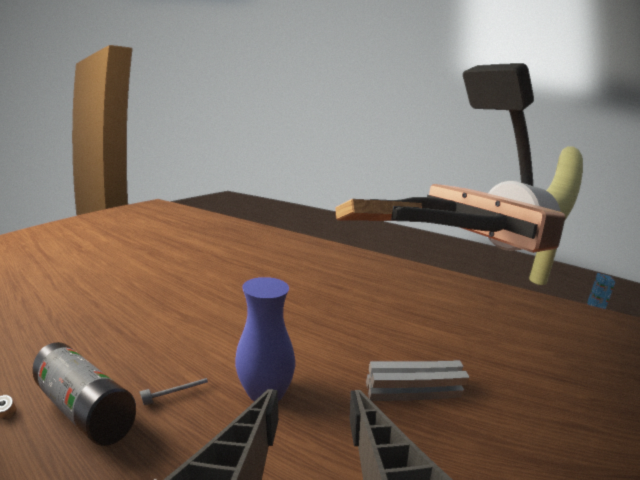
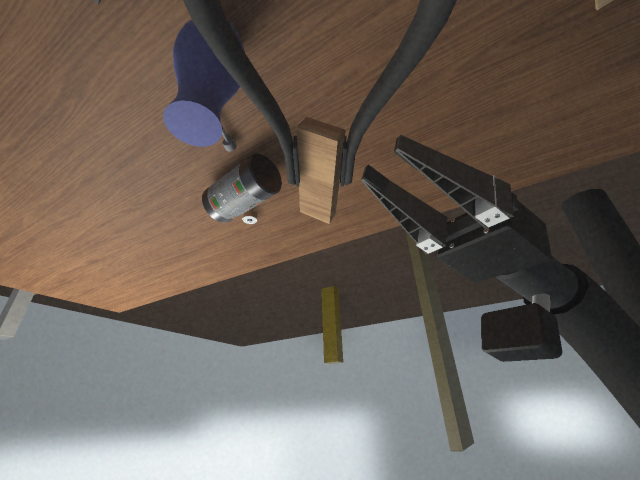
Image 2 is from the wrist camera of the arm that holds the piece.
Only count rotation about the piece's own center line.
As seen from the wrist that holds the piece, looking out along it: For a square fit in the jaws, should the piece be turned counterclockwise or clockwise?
Counterclockwise
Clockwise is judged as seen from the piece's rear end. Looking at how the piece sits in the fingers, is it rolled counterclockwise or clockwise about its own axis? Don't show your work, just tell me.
Clockwise
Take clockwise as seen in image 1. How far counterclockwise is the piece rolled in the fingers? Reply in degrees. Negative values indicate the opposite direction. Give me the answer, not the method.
26
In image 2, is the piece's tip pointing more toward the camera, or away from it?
Away
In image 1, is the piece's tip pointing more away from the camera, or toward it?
Toward
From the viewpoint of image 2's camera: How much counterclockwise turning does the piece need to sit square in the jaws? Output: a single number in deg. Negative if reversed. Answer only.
26
